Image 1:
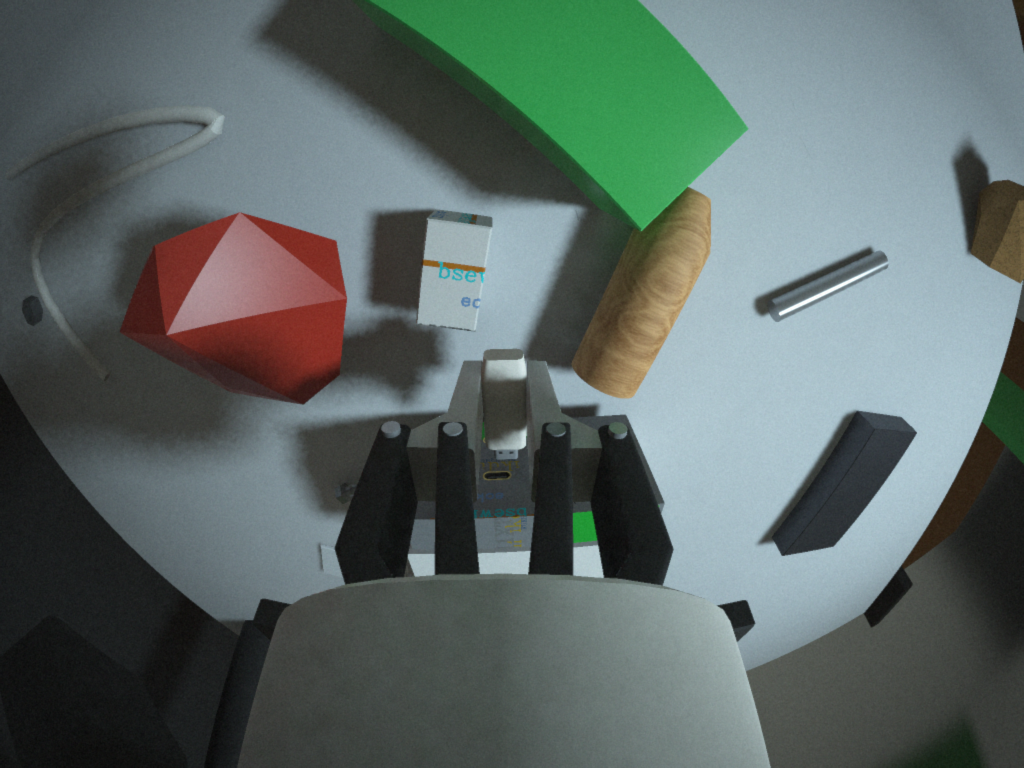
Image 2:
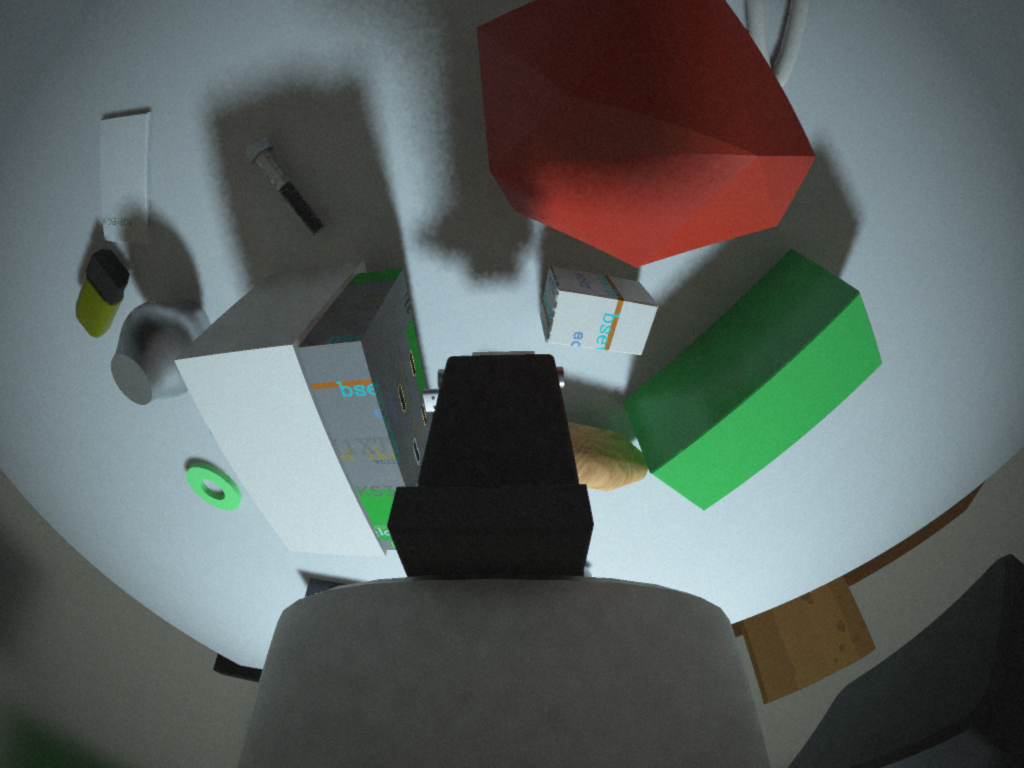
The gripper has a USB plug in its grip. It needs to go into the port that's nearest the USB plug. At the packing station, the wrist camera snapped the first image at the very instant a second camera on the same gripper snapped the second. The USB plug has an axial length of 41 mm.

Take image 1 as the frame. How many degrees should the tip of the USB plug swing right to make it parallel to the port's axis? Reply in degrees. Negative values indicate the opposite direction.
1
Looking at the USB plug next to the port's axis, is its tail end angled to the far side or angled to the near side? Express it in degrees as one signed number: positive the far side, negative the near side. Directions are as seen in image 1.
-1
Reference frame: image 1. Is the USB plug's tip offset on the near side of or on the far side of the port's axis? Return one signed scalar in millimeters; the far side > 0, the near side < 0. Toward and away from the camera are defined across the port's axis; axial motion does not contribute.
2.7
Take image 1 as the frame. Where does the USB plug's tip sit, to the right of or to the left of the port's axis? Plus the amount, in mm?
3.6 mm right
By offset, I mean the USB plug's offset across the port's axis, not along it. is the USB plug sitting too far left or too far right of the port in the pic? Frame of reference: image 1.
too far right
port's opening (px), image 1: (497, 475)
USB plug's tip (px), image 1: (506, 457)
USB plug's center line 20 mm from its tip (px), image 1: (504, 411)
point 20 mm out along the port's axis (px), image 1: (494, 431)
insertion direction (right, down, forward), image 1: [0.03, 0.85, 0.53]
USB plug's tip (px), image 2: (424, 400)
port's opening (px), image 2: (402, 398)
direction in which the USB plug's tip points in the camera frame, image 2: [-1.00, 0.05, 0.01]
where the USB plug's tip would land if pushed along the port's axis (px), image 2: (405, 401)
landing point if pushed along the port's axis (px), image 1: (506, 469)
